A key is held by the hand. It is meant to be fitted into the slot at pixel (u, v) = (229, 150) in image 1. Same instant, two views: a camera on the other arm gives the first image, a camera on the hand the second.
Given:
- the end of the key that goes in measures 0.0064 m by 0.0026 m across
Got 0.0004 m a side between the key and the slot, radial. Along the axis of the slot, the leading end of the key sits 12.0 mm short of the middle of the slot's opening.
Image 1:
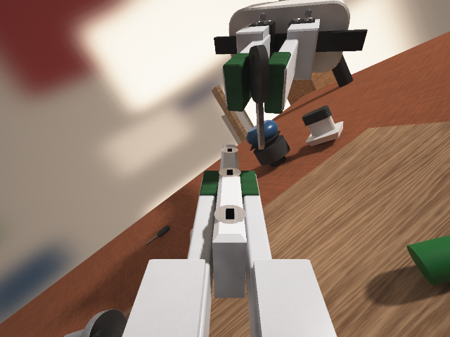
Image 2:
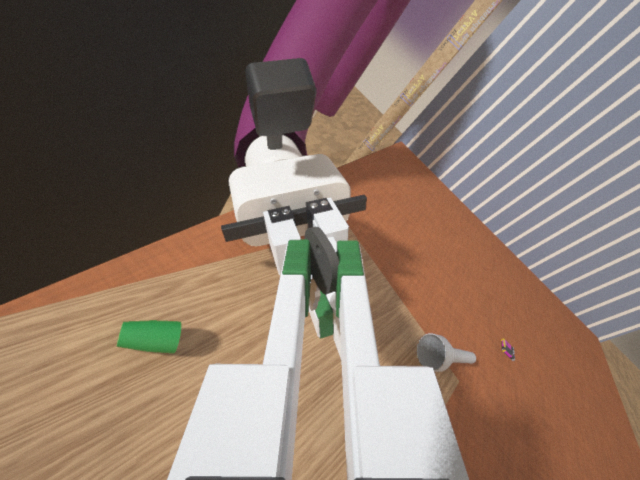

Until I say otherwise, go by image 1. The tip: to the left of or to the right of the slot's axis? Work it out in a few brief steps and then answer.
Tip at (261, 148), slot at (229, 150)
Gap along the axis ≈ 12.0 mm
Pushed straight in, it lands at (259, 168)
Its miss has a component of 30.3 px right
Scale that way ≈ 1.54 px/mm
Offset = 30.3 / 1.54 = 19.7 mm
Answer: Right

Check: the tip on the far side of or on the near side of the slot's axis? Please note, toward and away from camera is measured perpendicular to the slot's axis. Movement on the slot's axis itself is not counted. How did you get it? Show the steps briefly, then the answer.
Image 1: tip at (261, 148), slot at (229, 150)
Image 2: tip at (312, 308), slot at (369, 371)
Let g be the gap along the axis, d the offset away from image 1's camera, and s the offset to the right in image 1
s ≈ 19.7 mm
In image 1 it looks 0.6 mm out along the axis: 0.95 g + 0.32 d - 0.02 s = 0.6
In image 2 it looks 12.5 mm out along the axis: 0.31 g - 0.68 d - 0.66 s = 12.5
Solving: g = 11.9 mm, d = -32.1 mm
Answer: Near side

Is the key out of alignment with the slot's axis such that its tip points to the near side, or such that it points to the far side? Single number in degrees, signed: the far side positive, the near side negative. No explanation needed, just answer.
2

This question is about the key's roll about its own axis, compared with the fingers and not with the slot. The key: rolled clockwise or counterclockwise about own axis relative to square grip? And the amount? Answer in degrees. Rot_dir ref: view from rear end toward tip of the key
27° counterclockwise
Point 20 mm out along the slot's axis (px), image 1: (229, 122)
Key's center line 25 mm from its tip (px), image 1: (259, 102)
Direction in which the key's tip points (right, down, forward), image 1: [0.11, 0.90, 0.43]
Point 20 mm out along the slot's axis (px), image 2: (375, 357)
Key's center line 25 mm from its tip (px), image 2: (317, 279)
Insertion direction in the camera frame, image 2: [-0.02, 0.64, 0.77]
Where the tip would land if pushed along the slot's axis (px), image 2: (313, 319)

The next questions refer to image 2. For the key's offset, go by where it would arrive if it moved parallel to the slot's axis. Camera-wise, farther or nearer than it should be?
Farther

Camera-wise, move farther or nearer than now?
Nearer
